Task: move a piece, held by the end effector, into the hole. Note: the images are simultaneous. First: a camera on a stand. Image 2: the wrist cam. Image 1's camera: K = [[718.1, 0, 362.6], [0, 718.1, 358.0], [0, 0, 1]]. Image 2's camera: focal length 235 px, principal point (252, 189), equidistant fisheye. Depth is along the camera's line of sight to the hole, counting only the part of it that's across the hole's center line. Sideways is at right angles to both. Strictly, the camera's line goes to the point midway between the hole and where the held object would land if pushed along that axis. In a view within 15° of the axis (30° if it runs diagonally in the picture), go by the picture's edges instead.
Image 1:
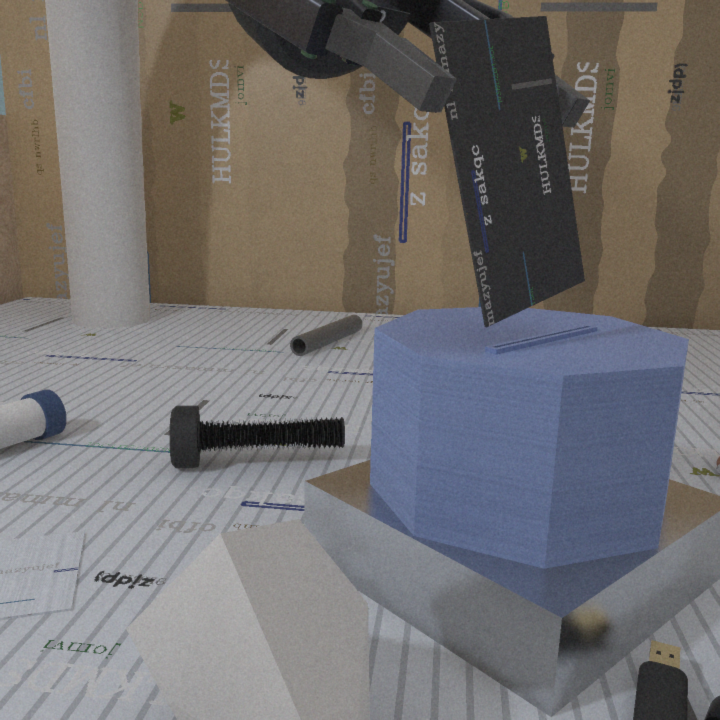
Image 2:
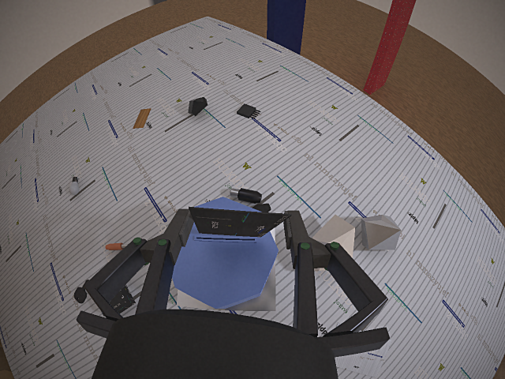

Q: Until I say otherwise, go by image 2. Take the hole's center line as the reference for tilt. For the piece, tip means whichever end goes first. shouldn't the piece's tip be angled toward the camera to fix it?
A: yes

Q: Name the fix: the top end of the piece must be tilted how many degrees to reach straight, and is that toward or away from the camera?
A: 13 degrees away from the camera

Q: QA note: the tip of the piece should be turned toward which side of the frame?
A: Right

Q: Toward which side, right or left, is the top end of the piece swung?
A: right

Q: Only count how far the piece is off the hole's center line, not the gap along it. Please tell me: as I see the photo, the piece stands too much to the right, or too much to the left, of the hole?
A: Too much to the right

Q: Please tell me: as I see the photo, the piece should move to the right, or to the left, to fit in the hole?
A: To the left

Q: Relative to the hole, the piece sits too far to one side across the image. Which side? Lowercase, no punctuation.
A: right
